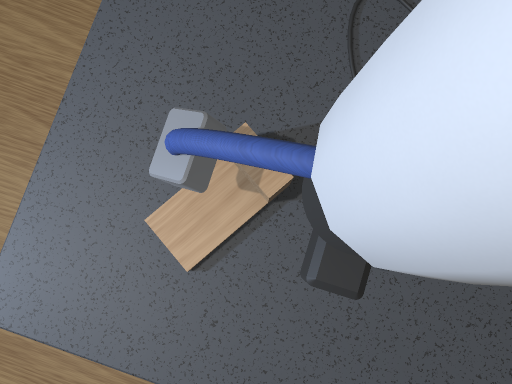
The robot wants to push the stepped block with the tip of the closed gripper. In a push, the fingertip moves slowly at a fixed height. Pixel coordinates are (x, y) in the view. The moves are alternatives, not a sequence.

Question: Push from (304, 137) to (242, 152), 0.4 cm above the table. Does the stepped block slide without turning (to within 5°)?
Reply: No

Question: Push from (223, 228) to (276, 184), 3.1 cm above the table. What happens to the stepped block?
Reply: It slides, and turns counterclockwise by about 20° (seen from above).

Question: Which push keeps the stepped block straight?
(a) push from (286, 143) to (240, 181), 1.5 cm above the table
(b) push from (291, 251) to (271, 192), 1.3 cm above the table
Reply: (a)

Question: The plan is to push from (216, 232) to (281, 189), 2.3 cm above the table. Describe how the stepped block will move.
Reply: It slides, and turns counterclockwise by about 20° (seen from above).

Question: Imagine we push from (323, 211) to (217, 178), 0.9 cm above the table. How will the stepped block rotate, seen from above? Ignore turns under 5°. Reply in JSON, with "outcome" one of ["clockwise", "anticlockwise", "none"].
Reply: {"outcome": "anticlockwise"}

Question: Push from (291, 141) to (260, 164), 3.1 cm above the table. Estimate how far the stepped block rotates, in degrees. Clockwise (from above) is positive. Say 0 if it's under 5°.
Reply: 0

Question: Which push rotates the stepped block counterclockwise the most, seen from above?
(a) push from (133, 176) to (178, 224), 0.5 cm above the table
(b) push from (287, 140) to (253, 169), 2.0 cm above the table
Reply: (a)

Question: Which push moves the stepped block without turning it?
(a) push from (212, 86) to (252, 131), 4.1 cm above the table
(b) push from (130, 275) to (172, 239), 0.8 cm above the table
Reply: (b)

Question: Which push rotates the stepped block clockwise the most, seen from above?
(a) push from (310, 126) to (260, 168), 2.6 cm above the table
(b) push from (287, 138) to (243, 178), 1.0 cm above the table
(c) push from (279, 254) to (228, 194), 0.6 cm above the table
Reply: (c)
